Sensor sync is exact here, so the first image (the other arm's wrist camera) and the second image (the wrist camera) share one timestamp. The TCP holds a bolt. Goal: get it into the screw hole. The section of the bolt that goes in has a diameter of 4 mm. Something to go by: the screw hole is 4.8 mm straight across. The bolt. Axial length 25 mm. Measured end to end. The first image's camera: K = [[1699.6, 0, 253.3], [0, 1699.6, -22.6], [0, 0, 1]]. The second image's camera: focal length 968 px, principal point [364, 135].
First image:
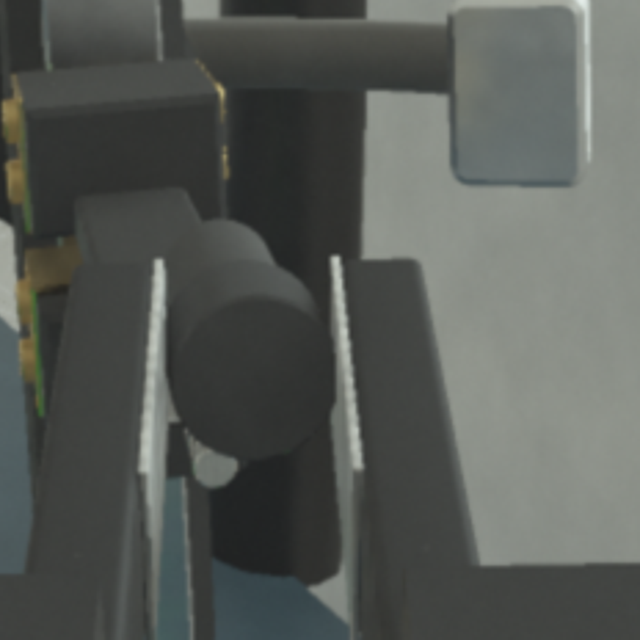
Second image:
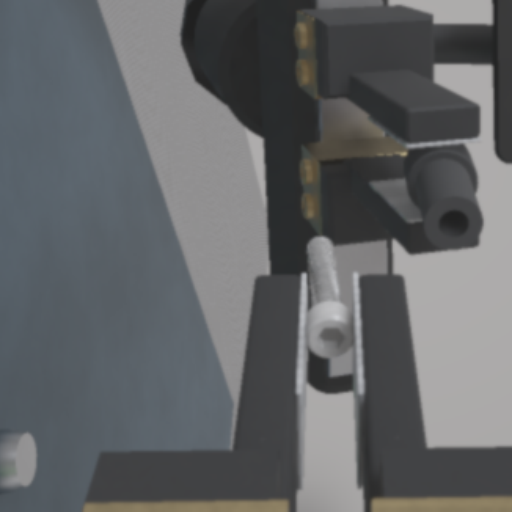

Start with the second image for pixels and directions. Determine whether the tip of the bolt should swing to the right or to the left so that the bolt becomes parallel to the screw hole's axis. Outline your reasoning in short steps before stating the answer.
Tip at [320, 248]
20 mm back along its center line: [328, 319]
If it were straight, that would be at [318, 319]
The difference has a component of 9.6 px to the right
At about 7.74 px/mm, that's 9.6 / 7.74 = 1.2 mm
Its rear end leans asin(1.2 / 20) = 3° that way, so its tip points to the left
Final answer: right

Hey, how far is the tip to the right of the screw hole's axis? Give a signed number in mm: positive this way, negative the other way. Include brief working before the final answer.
Tip at [320, 248], screw hole at [453, 223]
Gap along the axis ≈ 7.2 mm
Pushed straight in, it lands at [320, 226]
Its miss has a component of 132.5 px to the left
Scale that way ≈ 6.43 px/mm
Offset = 132.5 / 6.43 = 20.6 mm
Final answer: -20.6
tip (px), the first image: [215, 468]
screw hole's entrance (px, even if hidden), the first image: [217, 272]
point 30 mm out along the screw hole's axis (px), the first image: [183, 180]
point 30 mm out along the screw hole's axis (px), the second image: [482, 326]
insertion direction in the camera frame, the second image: [-0.03, -0.35, 0.94]
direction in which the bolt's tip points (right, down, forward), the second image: [-0.10, -0.35, 0.93]
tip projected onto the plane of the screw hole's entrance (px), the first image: [224, 503]
